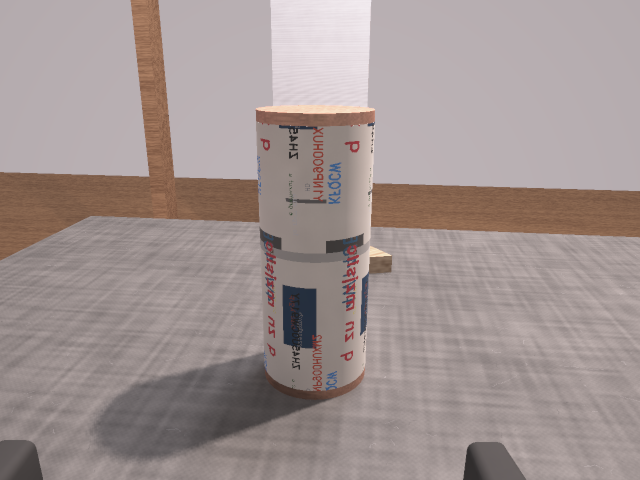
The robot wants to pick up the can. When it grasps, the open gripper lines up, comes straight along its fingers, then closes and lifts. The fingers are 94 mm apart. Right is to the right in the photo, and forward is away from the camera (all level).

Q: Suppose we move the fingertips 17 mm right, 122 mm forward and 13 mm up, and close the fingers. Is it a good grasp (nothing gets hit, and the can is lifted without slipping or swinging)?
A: No.

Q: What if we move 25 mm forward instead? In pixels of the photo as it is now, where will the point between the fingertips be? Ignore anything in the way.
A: (264, 395)

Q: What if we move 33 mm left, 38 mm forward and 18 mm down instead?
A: (161, 416)

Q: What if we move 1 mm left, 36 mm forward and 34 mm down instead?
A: (267, 464)

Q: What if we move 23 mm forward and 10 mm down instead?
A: (264, 432)
